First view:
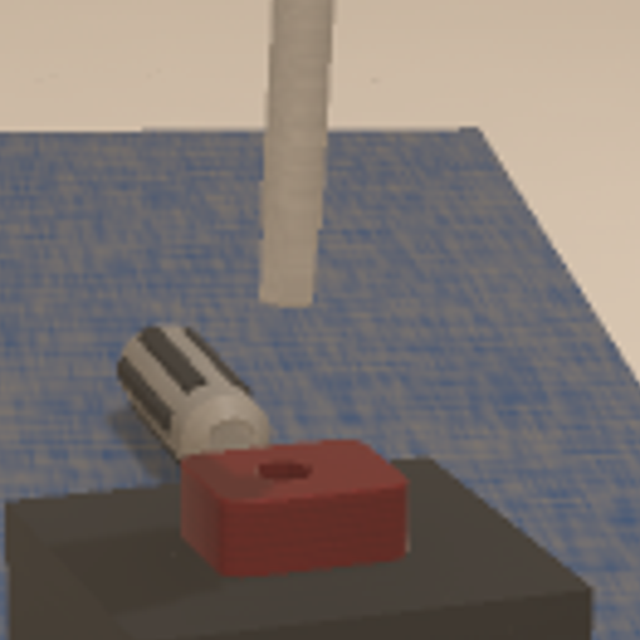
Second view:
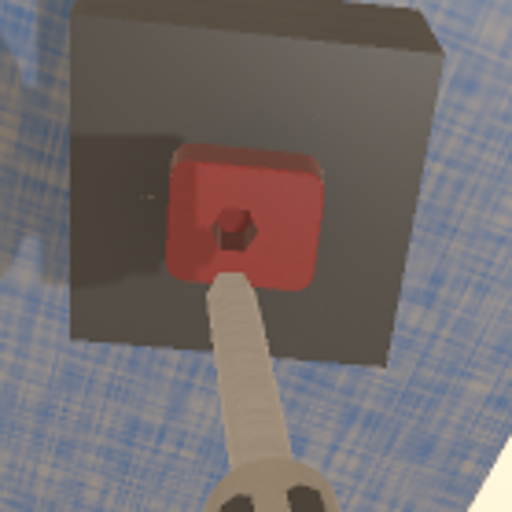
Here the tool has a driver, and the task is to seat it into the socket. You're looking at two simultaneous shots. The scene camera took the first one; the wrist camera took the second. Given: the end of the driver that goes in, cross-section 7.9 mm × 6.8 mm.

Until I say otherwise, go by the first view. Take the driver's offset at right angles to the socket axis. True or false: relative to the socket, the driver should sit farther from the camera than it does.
True

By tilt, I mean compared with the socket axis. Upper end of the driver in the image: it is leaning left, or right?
right

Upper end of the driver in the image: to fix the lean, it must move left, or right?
left

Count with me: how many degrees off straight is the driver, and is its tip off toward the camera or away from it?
3.6 degrees, toward the camera.
